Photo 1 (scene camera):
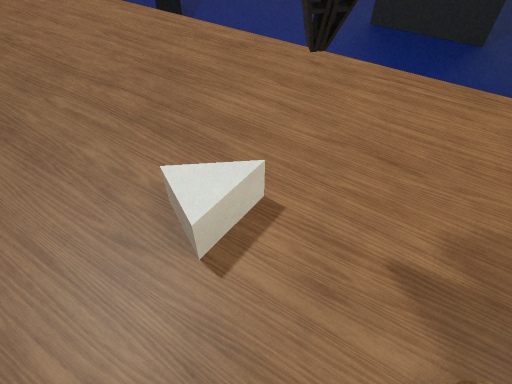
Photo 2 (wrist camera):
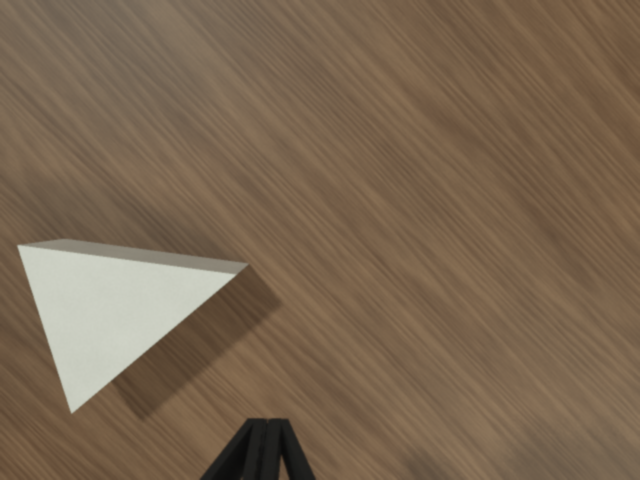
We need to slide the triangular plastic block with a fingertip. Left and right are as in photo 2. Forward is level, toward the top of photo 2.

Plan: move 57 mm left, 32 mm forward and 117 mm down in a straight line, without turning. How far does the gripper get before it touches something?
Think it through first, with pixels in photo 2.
Path of the gripper's tip: (268, 433) to (148, 240)
Height above the table: 129 mm to 12 mm
After 103 mm, a finger hits the triangular plastic block at (165, 275).
Answer: About 103 mm
